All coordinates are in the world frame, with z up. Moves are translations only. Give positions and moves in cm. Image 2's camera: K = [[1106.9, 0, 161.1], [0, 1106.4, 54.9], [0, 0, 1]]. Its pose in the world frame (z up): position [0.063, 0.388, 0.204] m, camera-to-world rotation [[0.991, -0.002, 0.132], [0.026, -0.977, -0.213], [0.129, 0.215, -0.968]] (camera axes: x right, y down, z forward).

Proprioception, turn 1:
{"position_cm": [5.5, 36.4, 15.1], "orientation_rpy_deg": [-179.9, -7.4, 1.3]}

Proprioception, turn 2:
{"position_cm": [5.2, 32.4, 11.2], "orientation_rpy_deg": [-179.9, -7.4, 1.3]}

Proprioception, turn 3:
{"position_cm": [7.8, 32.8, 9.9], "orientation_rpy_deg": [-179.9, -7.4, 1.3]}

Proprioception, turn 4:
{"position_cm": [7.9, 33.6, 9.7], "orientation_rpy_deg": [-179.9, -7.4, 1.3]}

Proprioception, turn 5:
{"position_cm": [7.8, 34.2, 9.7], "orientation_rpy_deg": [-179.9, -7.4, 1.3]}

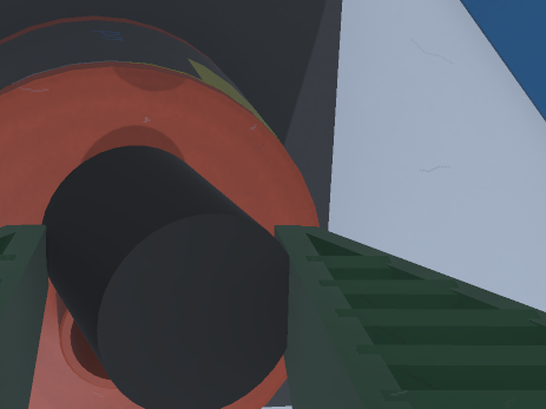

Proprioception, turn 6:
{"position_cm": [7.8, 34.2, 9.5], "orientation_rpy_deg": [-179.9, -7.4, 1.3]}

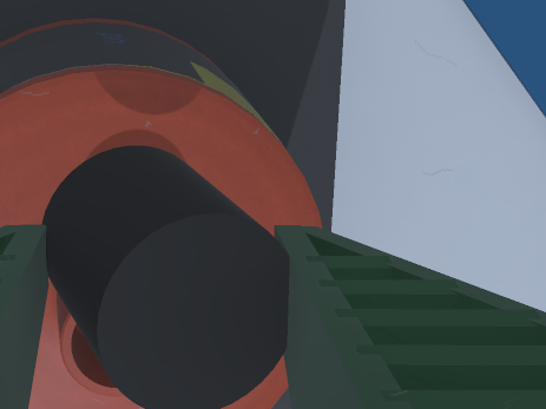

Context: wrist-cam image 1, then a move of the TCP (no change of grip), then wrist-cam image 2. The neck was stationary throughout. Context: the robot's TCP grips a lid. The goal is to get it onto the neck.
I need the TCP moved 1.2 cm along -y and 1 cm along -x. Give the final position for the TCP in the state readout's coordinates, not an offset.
[6.8, 33.0, 9.5]
